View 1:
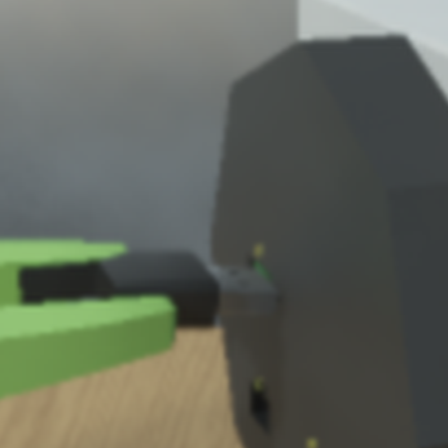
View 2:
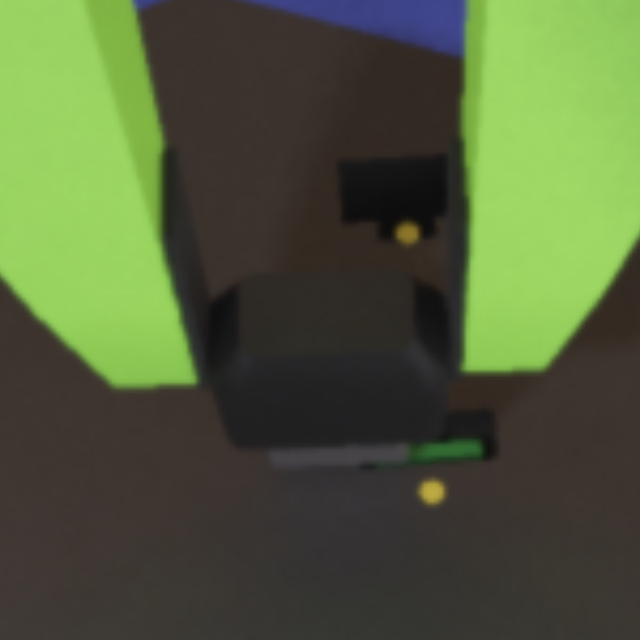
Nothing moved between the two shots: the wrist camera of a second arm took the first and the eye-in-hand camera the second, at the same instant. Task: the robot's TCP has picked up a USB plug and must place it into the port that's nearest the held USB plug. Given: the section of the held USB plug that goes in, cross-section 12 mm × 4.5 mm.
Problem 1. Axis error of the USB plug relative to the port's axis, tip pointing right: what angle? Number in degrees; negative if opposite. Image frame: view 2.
-1
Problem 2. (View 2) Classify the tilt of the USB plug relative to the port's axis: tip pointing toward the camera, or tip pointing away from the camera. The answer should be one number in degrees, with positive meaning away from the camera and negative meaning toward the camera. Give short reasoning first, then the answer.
If it were straight, the USB plug would be seen about 26° from end-on
It's seen about 18° from end-on
Its tail end leans 26 - 18 = 8° toward the camera, so its tip points away from the camera
=> 8
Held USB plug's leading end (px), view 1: [266, 291]
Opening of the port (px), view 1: [260, 278]
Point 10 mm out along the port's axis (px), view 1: [209, 284]
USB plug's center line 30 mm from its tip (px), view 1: [105, 288]
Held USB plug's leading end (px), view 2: [339, 441]
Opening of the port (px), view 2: [427, 438]
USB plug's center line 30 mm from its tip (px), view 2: [326, 314]
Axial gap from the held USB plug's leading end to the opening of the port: 1.5 mm
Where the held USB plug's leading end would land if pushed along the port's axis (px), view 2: [339, 448]
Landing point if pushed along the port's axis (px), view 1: [274, 290]
